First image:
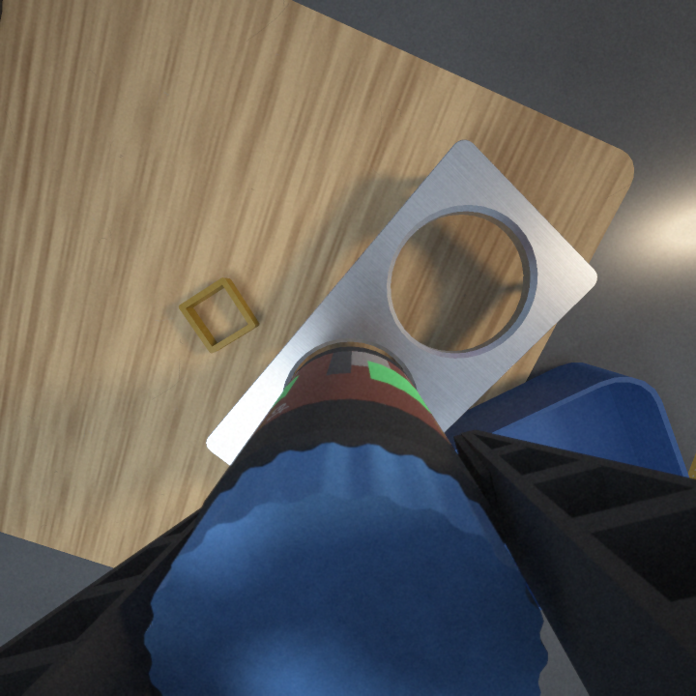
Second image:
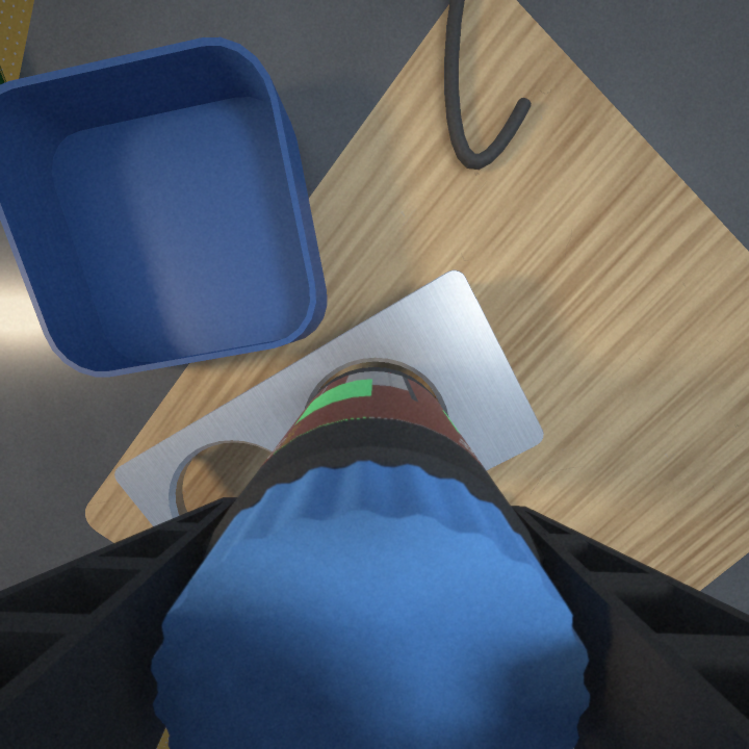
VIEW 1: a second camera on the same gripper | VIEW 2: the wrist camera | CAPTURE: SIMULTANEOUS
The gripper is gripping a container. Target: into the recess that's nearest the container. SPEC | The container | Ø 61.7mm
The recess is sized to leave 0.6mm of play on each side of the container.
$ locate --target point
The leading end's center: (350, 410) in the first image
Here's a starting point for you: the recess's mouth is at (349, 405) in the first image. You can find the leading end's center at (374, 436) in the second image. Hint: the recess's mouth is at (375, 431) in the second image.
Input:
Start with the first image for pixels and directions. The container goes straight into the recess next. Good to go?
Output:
Yes. It's lined up and straight, so guide it straight in.
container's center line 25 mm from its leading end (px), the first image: (349, 437)
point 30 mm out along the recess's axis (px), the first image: (349, 436)
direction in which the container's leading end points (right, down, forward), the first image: [0.02, -0.19, 0.98]
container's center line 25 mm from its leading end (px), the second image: (373, 464)
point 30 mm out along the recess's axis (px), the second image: (374, 462)
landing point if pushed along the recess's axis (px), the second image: (374, 431)
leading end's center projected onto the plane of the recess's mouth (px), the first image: (350, 405)
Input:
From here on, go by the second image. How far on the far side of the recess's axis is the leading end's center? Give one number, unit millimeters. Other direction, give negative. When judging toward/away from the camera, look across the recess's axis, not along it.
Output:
0
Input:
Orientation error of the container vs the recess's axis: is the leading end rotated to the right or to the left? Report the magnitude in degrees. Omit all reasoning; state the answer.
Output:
0.4° left
